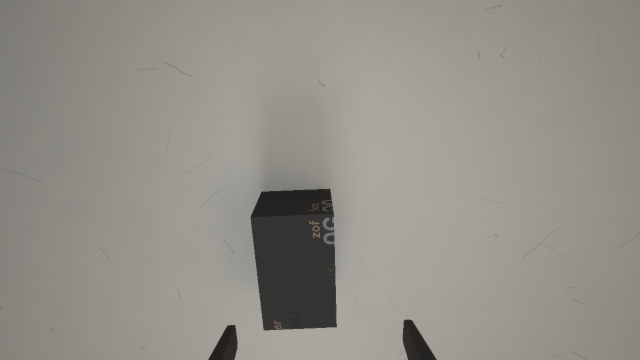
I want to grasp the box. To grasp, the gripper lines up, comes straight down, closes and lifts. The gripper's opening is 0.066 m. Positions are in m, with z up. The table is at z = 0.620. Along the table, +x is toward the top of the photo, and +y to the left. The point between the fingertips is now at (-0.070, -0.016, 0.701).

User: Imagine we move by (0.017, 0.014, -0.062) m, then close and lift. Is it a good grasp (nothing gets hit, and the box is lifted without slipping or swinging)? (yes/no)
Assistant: yes
